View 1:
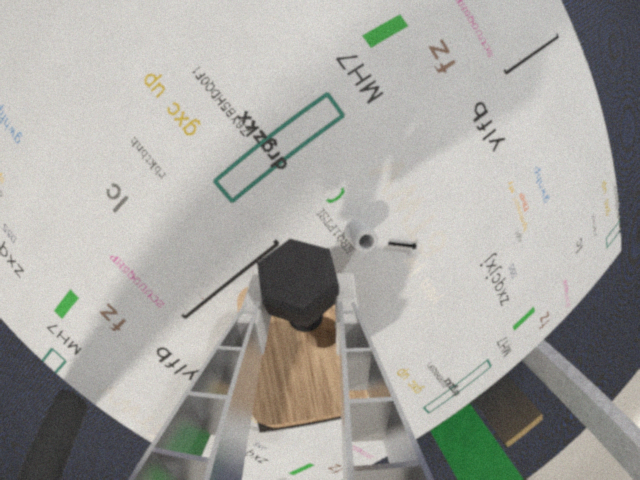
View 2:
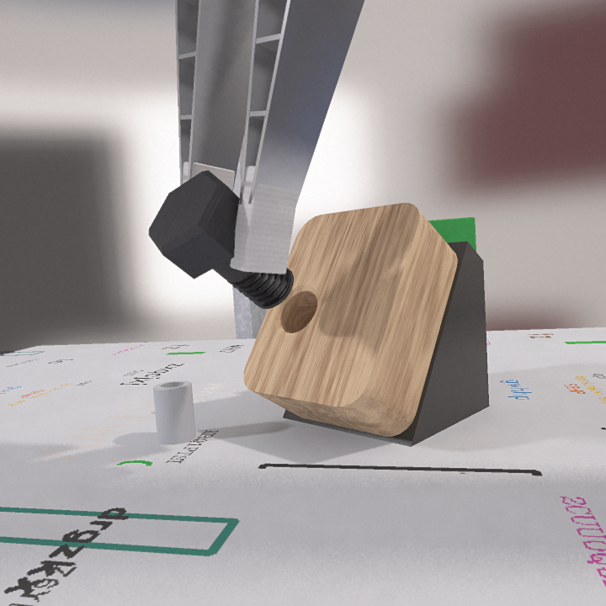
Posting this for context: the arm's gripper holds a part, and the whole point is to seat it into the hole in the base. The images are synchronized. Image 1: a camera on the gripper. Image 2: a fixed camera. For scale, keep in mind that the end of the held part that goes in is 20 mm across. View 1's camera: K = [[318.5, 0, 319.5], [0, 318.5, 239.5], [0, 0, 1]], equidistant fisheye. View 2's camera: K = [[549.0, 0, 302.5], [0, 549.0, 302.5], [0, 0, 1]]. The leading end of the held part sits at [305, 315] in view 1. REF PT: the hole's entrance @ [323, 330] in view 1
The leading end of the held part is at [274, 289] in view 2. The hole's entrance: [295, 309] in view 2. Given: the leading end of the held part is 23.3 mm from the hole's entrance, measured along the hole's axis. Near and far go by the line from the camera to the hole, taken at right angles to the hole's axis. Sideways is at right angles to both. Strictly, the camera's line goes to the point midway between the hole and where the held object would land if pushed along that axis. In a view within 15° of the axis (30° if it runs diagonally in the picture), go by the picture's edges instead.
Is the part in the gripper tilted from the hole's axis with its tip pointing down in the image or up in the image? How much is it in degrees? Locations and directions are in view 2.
4 degrees down

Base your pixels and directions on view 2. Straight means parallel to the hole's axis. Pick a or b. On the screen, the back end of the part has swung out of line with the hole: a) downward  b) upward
b

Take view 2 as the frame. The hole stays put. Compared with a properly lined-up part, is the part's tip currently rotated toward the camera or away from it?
The tip is rotated 3° away from the camera.

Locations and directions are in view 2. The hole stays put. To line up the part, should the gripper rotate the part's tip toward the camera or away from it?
Rotate the tip 3° toward the camera.

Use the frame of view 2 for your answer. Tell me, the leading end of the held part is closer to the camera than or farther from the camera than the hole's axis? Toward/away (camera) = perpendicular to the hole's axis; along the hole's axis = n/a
closer

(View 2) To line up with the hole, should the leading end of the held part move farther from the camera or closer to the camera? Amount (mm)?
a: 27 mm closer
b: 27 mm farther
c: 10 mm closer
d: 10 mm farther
d

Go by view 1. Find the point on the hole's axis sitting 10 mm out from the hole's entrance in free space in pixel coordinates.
[323, 325]

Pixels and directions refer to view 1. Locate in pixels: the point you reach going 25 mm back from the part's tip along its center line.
[302, 299]

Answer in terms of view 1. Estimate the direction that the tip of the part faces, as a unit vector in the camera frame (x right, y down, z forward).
[0.03, 0.54, 0.84]

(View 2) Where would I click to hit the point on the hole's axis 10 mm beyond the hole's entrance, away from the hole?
[281, 299]

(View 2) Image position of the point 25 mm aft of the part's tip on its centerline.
[235, 254]

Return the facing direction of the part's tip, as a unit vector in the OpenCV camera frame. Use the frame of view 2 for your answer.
[0.55, 0.50, 0.67]

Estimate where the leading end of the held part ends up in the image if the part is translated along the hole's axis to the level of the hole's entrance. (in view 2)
[310, 315]

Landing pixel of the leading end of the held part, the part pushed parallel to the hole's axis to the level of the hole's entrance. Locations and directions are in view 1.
[306, 330]
